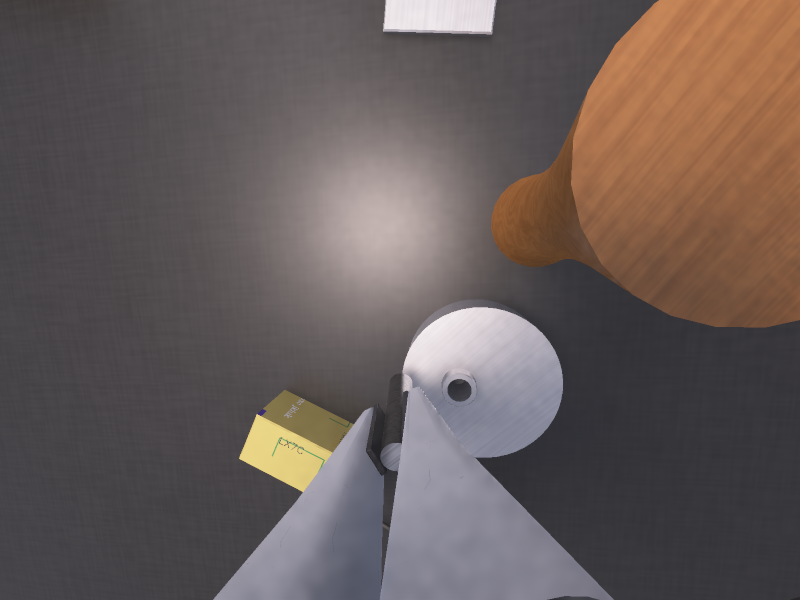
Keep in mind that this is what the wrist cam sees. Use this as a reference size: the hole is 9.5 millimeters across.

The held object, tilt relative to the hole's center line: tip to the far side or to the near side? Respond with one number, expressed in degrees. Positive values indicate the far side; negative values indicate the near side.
-6
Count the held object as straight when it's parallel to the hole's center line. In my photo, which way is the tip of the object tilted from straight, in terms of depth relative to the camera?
Toward the camera
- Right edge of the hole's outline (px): [471, 392]
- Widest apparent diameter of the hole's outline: 24 px
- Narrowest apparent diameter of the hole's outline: 23 px
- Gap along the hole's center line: 2.7 mm
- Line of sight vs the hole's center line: 23 degrees
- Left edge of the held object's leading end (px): [389, 383]
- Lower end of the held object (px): [400, 384]
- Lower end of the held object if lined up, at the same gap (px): [459, 393]
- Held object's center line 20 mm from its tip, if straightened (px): [393, 407]
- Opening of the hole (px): [459, 390]
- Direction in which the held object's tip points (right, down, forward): [0.03, -0.25, 0.97]
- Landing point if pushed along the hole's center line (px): [401, 381]
